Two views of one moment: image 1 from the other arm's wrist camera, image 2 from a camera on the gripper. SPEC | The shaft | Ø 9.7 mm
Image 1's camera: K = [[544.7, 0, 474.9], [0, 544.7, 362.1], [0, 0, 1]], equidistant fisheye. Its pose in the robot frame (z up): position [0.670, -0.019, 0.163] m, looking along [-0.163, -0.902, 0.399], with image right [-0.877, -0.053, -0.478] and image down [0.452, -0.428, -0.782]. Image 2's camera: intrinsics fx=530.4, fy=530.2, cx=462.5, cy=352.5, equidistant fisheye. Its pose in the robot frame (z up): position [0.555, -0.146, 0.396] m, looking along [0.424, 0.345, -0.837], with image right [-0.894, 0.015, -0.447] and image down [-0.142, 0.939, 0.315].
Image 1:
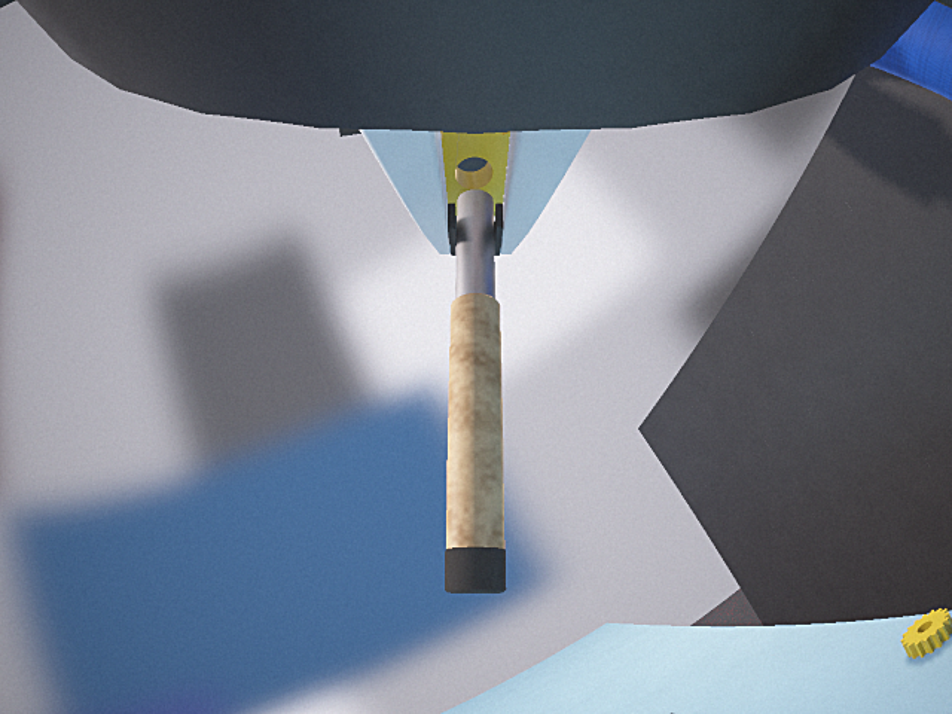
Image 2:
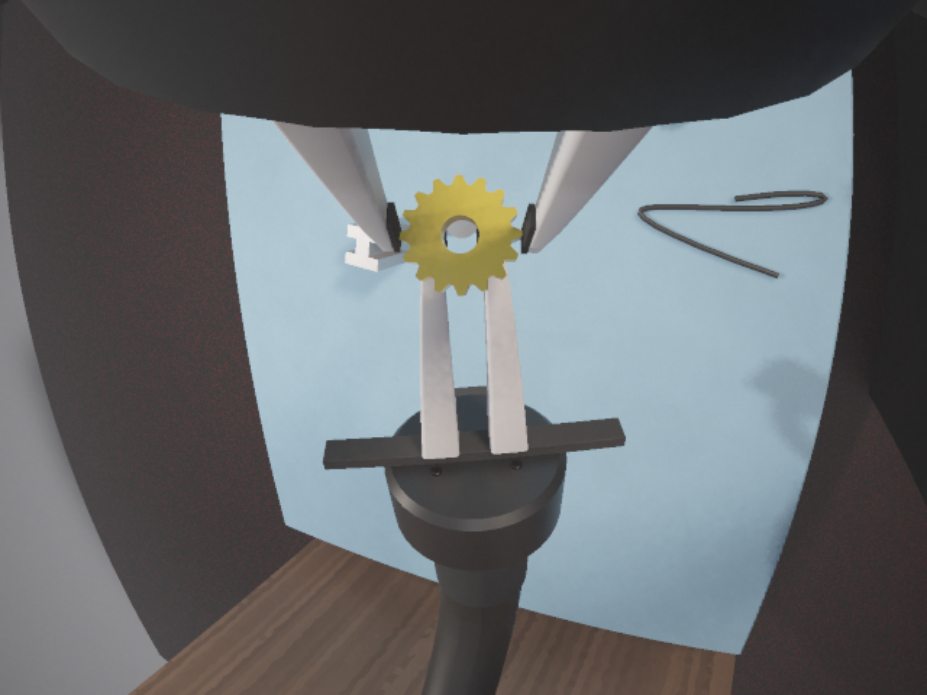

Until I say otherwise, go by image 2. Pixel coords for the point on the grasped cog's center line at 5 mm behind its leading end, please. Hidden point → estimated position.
(461, 236)

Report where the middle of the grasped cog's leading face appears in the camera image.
(462, 238)

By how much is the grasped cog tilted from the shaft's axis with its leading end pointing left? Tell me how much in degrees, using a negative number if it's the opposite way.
-6

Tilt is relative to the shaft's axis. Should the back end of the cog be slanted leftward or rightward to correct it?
It should be slanted rightward.

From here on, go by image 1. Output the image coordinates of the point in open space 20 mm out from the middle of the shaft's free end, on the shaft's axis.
(475, 151)

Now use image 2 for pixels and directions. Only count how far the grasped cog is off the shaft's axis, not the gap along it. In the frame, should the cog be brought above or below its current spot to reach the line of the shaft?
Above

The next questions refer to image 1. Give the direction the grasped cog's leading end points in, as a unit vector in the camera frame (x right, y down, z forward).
[0.08, 0.77, -0.64]

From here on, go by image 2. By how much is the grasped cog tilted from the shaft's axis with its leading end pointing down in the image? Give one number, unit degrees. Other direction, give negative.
15

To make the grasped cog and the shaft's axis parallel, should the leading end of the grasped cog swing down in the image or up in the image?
up

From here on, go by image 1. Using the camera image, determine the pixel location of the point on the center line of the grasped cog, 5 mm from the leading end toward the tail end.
(472, 164)

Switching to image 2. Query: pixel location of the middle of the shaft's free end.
(461, 222)

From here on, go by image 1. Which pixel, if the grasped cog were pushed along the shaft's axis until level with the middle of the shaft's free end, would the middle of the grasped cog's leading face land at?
(473, 192)

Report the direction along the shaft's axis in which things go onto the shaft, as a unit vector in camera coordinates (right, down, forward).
[0.00, 0.91, -0.42]

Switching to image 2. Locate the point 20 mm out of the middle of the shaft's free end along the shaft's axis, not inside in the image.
(464, 231)

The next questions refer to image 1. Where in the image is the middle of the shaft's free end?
(475, 201)

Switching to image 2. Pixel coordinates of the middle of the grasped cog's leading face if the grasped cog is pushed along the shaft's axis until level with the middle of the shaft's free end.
(461, 234)

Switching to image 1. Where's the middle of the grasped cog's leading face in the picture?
(473, 173)

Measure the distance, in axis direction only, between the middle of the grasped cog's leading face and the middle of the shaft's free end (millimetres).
7

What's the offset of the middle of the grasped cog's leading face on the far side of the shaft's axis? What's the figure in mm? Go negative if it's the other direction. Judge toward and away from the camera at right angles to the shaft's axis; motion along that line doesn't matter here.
-4

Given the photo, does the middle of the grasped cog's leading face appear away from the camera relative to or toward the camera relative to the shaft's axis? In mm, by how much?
4 mm toward
